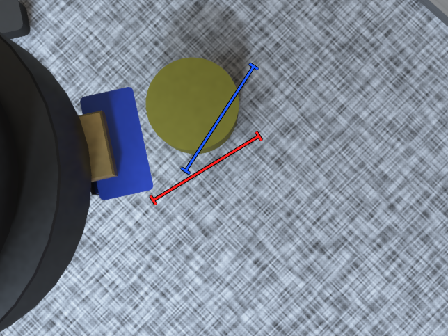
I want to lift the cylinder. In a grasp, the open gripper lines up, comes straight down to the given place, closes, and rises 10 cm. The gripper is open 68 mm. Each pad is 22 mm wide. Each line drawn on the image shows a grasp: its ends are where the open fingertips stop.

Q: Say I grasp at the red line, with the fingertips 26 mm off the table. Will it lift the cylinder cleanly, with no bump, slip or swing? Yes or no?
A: No
